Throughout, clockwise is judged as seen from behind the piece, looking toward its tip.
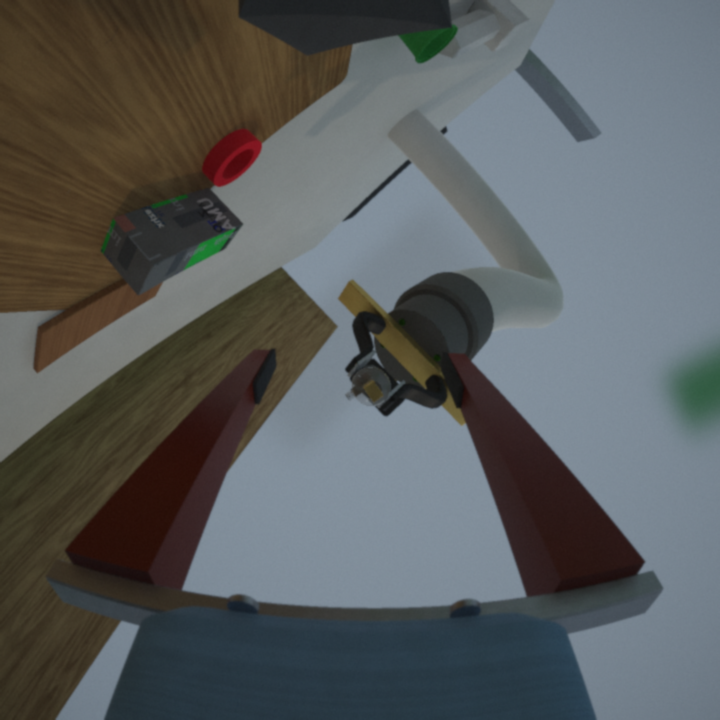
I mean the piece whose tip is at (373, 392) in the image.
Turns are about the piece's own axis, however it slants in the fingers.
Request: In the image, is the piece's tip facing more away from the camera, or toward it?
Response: toward
